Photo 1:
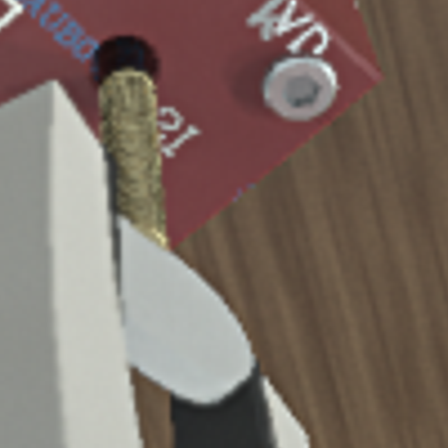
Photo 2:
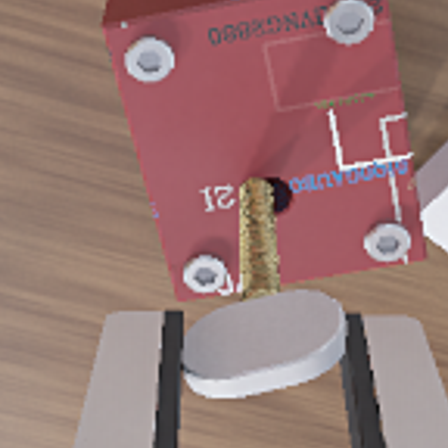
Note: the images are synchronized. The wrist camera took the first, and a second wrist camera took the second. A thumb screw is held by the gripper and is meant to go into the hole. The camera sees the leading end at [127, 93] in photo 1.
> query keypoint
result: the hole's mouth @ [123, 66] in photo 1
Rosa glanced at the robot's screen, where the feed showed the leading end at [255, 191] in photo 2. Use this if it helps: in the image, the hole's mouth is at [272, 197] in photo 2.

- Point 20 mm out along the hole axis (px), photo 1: [127, 171]
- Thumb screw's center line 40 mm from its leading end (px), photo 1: [138, 336]
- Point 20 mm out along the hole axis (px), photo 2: [278, 276]
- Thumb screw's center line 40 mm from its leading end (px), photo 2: [264, 370]
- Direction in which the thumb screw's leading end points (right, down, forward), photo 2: [0.01, -0.45, 0.89]
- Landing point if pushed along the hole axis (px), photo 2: [255, 191]
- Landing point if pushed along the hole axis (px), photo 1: [127, 92]

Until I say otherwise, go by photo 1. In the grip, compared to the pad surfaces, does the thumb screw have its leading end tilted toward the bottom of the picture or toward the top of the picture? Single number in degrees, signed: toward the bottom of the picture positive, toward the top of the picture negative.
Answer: 0

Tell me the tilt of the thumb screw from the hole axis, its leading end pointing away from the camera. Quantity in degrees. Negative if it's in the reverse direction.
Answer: 0

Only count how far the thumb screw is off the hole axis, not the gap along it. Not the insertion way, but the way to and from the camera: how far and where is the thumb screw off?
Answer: 2.6 mm too far from the camera

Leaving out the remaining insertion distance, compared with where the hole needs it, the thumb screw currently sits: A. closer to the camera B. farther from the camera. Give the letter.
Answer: B
